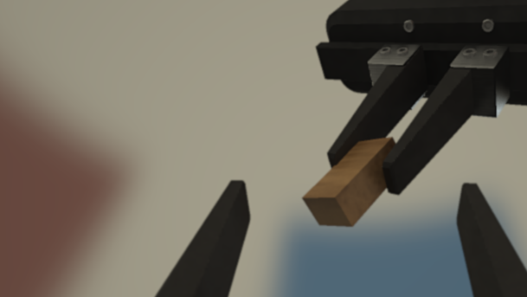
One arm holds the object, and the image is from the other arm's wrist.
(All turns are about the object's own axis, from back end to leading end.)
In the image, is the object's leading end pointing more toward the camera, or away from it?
Toward
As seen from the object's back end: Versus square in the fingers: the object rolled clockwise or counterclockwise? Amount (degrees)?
18.0° clockwise
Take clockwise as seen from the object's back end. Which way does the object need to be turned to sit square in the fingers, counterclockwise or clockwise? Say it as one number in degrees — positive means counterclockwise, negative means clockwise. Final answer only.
+18.0
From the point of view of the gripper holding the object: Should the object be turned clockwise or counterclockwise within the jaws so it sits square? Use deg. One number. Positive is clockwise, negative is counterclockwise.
-18.0
